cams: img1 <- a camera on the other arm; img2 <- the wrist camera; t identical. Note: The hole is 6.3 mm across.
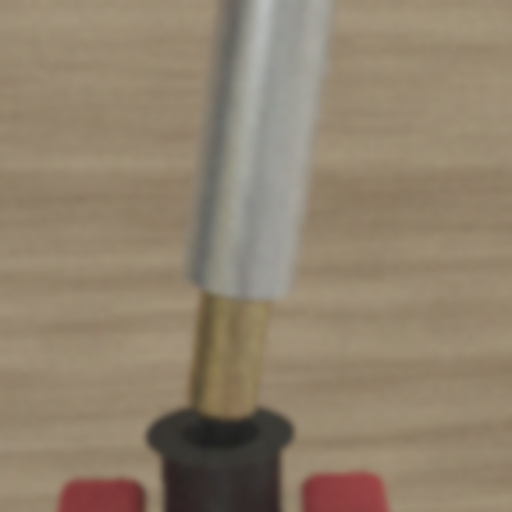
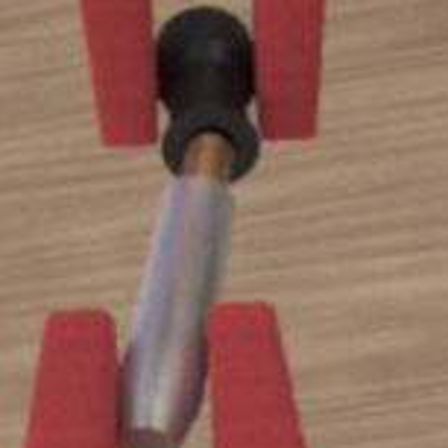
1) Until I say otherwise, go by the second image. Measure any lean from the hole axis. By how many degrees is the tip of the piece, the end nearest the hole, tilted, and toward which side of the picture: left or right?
9° to the right

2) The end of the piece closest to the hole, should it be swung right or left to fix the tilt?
It should be swung left.

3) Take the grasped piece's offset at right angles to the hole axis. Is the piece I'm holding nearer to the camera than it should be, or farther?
It's nearer than it should be.
